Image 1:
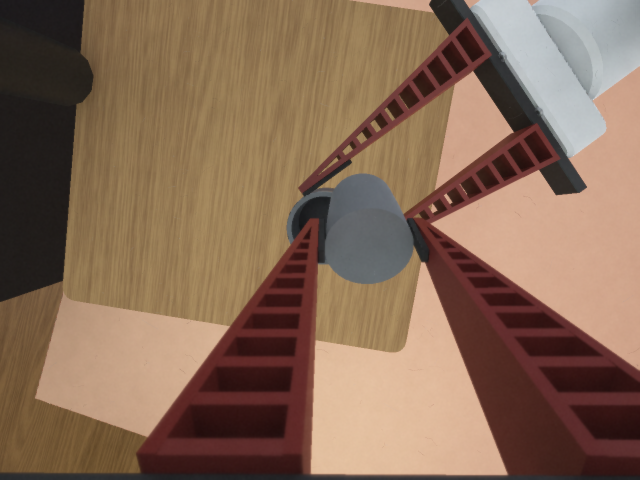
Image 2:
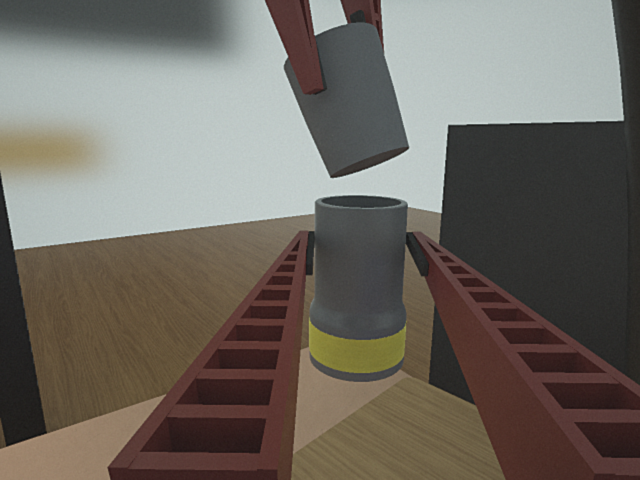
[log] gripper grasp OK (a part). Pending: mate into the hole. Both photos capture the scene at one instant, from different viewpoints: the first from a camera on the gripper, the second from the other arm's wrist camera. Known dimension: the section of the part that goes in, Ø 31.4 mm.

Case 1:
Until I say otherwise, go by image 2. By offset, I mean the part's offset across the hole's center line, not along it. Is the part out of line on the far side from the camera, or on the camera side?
On the camera side, 22 mm.

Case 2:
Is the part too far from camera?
No

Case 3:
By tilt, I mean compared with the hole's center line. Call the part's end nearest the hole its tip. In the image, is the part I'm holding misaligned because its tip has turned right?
Yes

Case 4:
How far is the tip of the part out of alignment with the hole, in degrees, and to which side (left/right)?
21 degrees, right

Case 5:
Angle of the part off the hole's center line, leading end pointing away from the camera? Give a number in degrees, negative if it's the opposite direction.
-11

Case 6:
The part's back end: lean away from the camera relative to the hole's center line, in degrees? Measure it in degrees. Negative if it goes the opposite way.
11

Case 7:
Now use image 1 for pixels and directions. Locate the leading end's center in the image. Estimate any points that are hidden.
(361, 202)

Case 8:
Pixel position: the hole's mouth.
(323, 228)

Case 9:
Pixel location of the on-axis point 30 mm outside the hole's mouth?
(320, 234)

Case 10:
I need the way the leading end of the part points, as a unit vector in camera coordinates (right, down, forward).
[0.01, -0.51, 0.86]

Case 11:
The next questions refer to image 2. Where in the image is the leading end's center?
(369, 163)

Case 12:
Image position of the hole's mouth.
(360, 201)

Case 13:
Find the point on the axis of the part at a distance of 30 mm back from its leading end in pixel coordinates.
(339, 78)

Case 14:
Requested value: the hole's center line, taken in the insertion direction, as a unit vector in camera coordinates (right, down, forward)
[-0.01, 0.97, 0.24]

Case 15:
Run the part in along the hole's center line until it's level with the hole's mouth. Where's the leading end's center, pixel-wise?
(367, 210)

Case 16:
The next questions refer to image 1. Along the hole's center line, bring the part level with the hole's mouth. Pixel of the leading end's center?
(359, 201)

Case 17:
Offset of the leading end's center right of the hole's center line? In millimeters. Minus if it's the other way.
18
